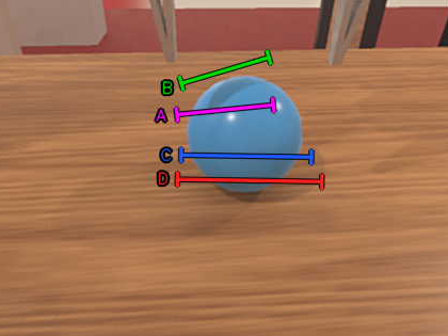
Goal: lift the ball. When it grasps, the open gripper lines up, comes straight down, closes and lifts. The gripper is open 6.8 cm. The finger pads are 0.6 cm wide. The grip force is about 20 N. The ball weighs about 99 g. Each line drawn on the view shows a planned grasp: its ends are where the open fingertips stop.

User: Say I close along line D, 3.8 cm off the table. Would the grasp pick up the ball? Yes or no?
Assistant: No
